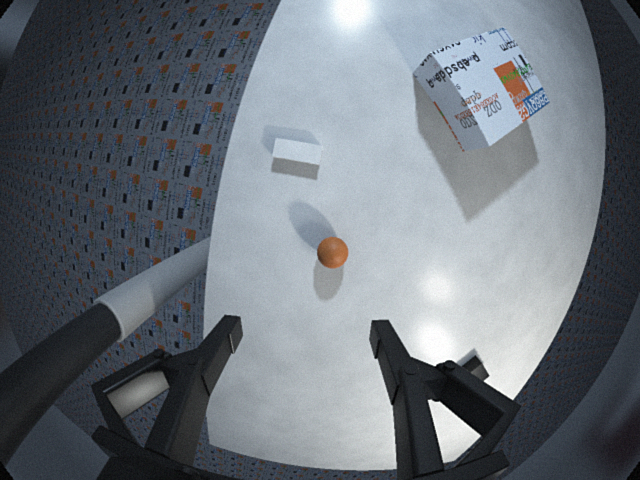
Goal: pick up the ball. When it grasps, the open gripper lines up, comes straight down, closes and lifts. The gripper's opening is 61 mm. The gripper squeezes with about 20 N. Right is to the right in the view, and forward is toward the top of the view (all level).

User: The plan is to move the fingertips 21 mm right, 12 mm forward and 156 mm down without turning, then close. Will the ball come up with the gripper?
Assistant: No
